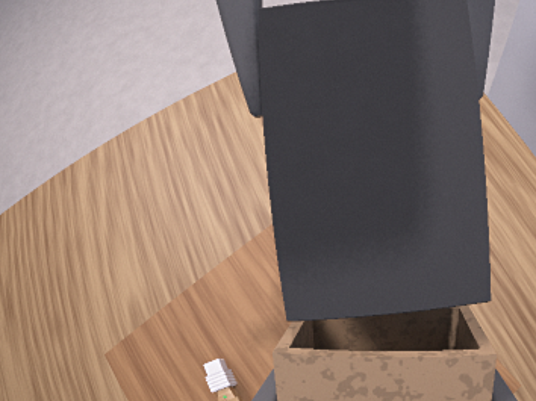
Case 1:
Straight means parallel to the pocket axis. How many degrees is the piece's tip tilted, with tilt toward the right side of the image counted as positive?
5°
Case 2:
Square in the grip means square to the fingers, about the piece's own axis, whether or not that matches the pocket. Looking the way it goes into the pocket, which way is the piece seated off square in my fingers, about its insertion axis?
Clockwise
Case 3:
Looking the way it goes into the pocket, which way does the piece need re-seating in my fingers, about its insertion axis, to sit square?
Counterclockwise
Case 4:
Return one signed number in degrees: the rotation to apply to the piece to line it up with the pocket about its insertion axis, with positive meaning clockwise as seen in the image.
3
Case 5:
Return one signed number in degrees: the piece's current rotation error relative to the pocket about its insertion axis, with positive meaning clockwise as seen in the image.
-3
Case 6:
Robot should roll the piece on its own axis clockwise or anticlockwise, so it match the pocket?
clockwise
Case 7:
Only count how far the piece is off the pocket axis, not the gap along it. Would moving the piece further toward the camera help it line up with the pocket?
No
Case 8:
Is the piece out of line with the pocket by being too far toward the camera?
Yes
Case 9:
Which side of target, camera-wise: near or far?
Near.
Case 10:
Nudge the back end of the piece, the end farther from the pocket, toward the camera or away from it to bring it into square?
Away from it
